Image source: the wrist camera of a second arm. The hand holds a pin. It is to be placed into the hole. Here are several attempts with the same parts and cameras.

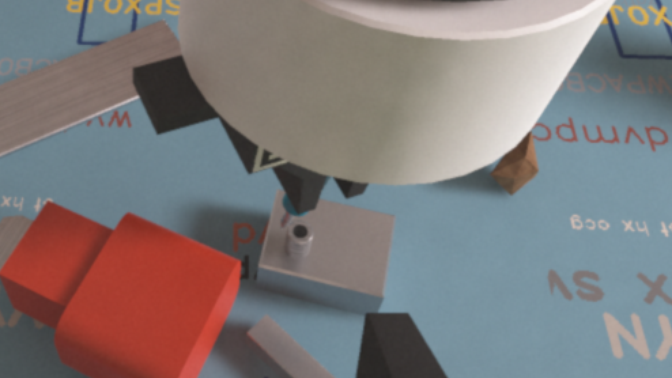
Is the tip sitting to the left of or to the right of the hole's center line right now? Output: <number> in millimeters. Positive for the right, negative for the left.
-6
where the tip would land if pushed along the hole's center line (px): [279, 241]
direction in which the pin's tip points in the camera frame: [-0.14, 0.55, 0.82]
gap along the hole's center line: 9 mm

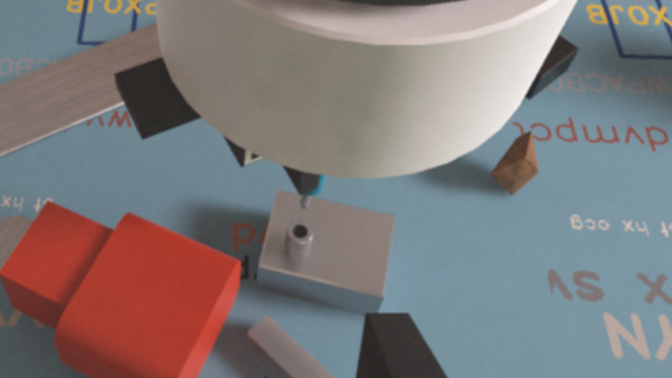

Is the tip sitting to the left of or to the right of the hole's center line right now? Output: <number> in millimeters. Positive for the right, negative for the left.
0

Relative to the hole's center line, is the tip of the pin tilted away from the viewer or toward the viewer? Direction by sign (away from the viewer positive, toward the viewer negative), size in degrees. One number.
+2
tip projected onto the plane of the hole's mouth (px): [299, 227]
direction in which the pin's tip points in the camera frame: [0.05, 0.56, 0.83]
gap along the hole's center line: 12 mm

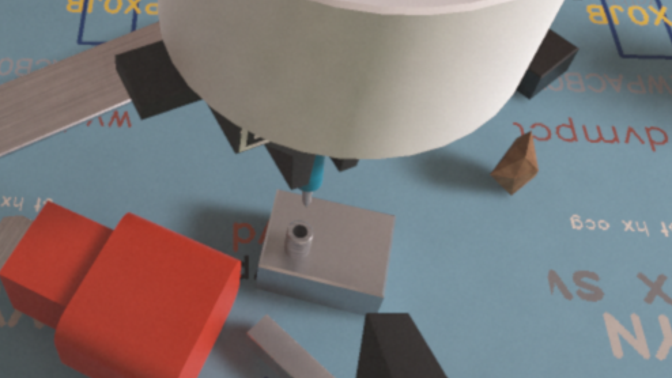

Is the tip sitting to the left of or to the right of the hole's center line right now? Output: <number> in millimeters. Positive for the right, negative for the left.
0

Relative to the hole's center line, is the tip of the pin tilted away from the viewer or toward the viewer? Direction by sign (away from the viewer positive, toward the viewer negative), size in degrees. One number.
+1
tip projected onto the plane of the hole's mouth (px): [302, 224]
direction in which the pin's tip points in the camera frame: [0.11, 0.58, 0.81]
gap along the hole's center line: 11 mm

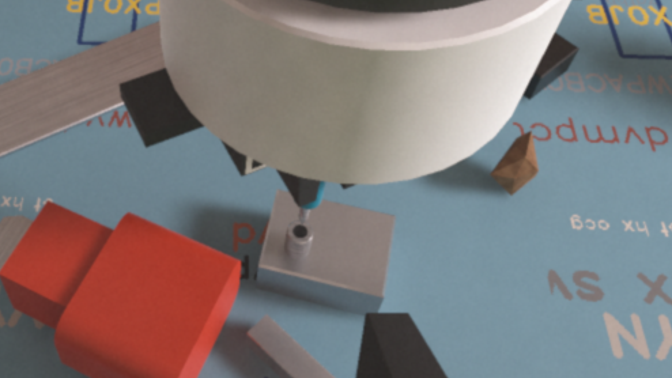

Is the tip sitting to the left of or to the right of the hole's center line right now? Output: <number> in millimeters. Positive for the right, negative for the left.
0

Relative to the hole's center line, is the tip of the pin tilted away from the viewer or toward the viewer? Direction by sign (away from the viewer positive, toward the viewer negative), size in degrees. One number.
0
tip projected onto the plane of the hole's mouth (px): [300, 231]
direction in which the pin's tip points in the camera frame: [0.04, 0.59, 0.81]
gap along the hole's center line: 5 mm
